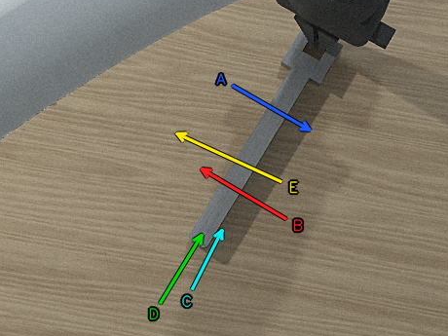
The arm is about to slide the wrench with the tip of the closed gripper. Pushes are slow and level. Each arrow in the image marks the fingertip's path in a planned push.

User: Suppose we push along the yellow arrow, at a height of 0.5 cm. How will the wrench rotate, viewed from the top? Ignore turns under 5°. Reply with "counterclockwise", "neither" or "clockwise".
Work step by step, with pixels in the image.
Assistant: The push goes from (280, 181) to (177, 133).
In the image, it goes mostly left.
The center of mass is at (267, 127).
The push's line passes below the center of mass.
Pushing left, below the center of mass, turns it clockwise.
Answer: clockwise
